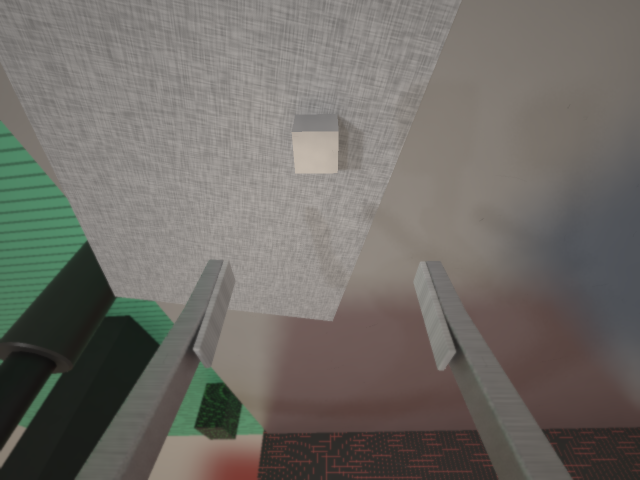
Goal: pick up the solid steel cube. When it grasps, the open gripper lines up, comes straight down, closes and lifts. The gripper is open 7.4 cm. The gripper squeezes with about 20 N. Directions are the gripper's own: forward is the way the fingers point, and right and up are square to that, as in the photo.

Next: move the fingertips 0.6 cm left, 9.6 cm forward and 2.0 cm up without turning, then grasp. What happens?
It's held firmly, and lifts cleanly.

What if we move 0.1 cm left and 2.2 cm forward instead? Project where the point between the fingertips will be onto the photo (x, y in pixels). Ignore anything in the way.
(323, 234)

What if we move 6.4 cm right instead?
(482, 272)

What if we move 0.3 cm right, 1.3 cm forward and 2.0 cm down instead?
(330, 277)

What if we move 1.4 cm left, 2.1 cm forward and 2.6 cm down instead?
(296, 273)
